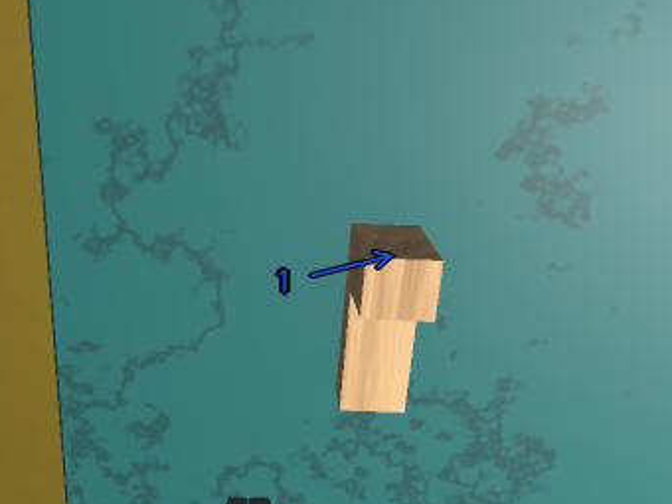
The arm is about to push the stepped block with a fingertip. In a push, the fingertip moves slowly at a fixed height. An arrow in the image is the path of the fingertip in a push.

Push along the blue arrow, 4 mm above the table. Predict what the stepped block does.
It slides, and turns clockwise by about 35° (seen from above).
